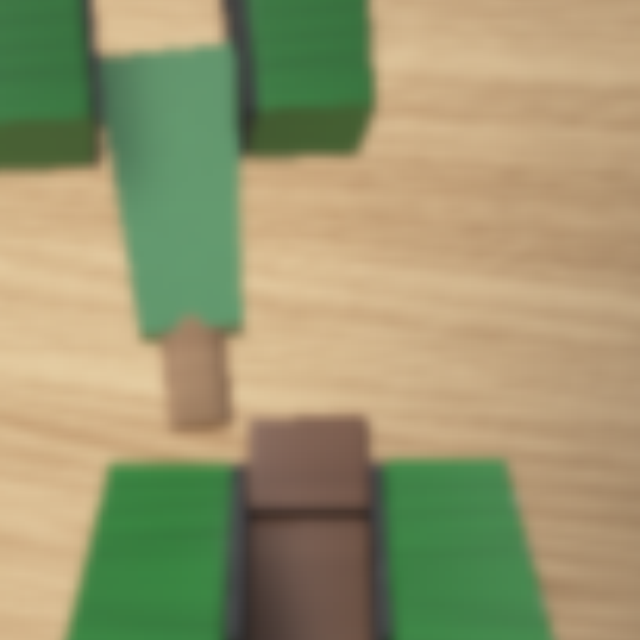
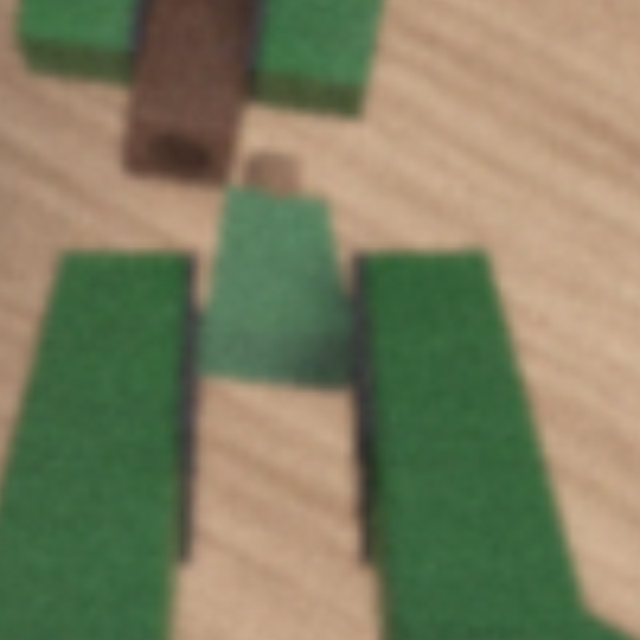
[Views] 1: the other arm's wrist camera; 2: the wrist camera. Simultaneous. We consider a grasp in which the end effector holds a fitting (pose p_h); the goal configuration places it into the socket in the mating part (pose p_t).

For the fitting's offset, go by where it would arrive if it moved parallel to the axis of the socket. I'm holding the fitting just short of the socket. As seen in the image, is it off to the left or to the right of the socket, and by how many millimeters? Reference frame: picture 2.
To the right, 8.1 mm

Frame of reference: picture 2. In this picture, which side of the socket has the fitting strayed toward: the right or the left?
It has strayed toward the right.

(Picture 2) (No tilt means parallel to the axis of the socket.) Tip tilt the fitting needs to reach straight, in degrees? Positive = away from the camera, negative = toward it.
-20°

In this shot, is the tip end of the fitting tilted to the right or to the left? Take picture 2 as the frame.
It's tilted to the left.

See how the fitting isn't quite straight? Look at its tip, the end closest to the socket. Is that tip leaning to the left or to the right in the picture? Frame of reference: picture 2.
Left

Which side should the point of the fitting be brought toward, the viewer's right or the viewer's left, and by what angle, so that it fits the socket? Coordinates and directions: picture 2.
The viewer's right, 4°
